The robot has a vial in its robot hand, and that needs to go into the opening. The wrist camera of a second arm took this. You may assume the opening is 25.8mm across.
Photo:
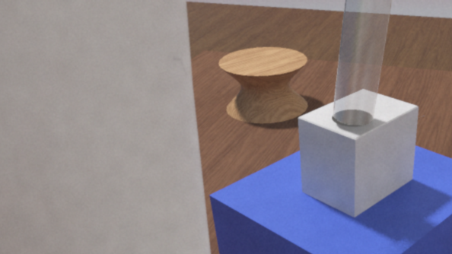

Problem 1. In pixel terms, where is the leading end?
[352, 117]

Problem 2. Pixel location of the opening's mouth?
[352, 117]

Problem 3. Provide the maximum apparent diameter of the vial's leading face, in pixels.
37

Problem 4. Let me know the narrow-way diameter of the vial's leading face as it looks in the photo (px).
14

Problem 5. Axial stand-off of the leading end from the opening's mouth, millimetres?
3 mm

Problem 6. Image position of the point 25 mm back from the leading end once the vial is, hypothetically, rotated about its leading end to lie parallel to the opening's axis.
[353, 78]

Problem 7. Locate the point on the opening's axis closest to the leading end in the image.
[352, 113]

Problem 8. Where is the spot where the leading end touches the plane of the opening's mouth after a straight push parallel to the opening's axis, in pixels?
[352, 121]

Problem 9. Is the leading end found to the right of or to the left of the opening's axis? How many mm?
0 mm

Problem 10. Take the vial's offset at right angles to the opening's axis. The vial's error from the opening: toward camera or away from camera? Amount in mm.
Toward camera, 6 mm.

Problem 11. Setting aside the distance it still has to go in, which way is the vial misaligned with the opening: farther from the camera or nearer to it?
Nearer

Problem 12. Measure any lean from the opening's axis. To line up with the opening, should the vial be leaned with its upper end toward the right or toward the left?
Its upper end should be leaned toward the left.

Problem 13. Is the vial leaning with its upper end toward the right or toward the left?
Its upper end is leaning toward the right.

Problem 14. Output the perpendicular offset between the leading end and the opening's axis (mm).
6
